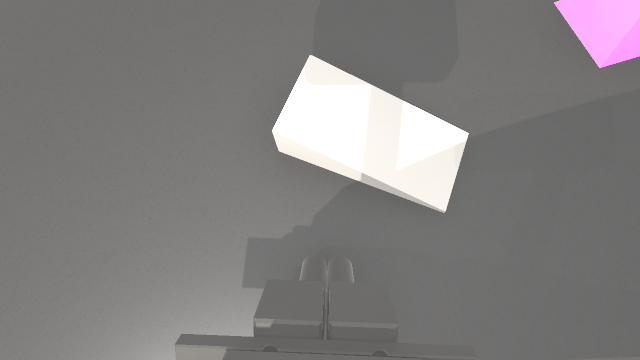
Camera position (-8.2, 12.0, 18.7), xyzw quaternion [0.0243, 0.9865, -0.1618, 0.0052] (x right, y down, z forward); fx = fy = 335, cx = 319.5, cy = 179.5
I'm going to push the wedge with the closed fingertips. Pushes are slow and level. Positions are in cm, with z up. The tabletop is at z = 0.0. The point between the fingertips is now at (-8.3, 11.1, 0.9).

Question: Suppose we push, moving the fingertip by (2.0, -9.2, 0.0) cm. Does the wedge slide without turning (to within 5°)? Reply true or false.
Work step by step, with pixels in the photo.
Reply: The push goes from (326, 274) to (286, 118).
In the photo, it goes mostly up.
The center of mass is at (352, 128).
The push's line passes left of the center of mass.
Pushing up, left of the center of mass, turns it clockwise.
Answer: false
